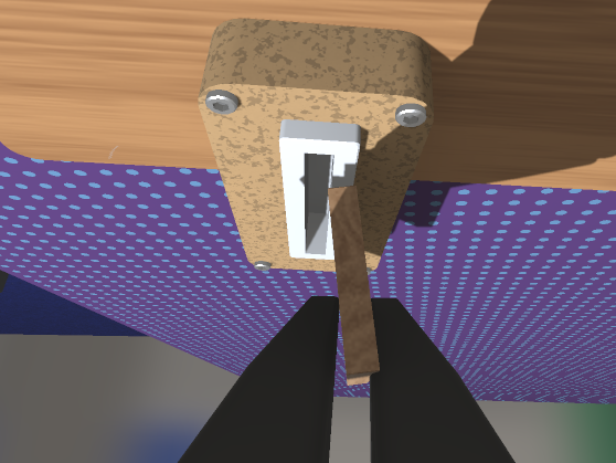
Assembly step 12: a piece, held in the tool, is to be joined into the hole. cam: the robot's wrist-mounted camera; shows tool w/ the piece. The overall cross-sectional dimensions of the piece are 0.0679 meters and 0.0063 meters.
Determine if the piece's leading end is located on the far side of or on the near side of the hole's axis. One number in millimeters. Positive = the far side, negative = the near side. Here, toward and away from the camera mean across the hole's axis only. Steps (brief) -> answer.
Leading end at (343, 232), hole at (316, 214)
Gap along the axis ≈ 5.1 mm
Pushed straight in, it lands at (344, 215)
Its miss has a component of 0.0 px to the near side
Scale that way ≈ 1.4 px/mm
Offset = 0.0 / 1.4 = 0.0 mm
Final answer: 0.0

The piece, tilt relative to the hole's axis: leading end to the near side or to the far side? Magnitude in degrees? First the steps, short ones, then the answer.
Leading end at (343, 232)
30 mm back along its center line: (356, 347)
If it were straight, that would be at (338, 346)
The difference has a component of 1.4 px to the far side
At about 0.71 px/mm, that's 1.4 / 0.71 = 2.0 mm
Its back end leans asin(2.0 / 30) = 4° that way, so its leading end points to the near side
Final answer: Near side, 4°

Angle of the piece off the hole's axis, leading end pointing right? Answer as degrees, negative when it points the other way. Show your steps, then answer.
Leading end at (343, 232)
30 mm back along its center line: (356, 347)
If it were straight, that would be at (338, 346)
The difference has a component of 17.9 px right
At about 3.99 px/mm, that's 17.9 / 3.99 = 4.5 mm
Its back end leans asin(4.5 / 30) = 9° that way, so its leading end points left
Final answer: -9

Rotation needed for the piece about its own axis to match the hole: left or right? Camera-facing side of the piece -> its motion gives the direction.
Right
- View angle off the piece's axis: 73°
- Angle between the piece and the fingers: 51°
